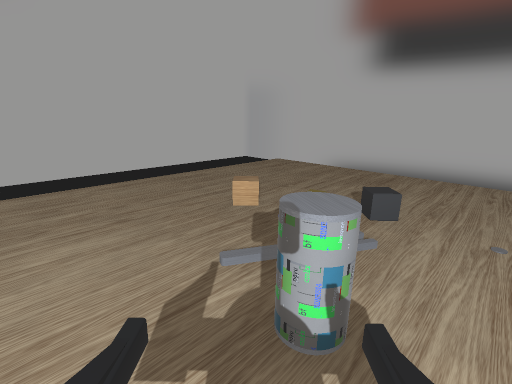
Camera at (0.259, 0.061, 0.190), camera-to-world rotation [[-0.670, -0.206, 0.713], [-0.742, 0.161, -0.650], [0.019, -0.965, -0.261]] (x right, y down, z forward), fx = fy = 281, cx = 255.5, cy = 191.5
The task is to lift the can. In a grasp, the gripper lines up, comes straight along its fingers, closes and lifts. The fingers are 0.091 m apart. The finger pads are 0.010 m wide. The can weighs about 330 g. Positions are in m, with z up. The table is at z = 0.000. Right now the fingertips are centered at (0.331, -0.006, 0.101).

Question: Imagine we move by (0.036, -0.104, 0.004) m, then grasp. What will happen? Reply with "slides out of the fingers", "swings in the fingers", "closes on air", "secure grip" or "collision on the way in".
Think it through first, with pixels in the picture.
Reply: Open fingertips: (266, 232) and (387, 235)
Their height above the table: 0.105 m
Way in: clear.
The fingers overlap it by 0.007 m from their tips.
They meet a corner or a slope.
That's too steep for friction to hold.
Answer: slides out of the fingers

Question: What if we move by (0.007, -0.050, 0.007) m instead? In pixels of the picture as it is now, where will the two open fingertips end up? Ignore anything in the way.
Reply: (231, 269) and (397, 273)

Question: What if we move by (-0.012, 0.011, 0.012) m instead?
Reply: (127, 335) and (381, 341)

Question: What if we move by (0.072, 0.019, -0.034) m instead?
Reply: (72, 325) and (225, 329)

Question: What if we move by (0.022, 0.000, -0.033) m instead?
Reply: (136, 361) and (315, 365)

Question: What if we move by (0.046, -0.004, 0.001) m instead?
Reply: (121, 278) and (286, 282)

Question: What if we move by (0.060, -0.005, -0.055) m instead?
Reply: (125, 346) and (267, 349)

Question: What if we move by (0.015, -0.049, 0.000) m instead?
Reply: (221, 274) and (380, 278)

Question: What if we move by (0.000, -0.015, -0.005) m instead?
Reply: (179, 323) and (377, 328)
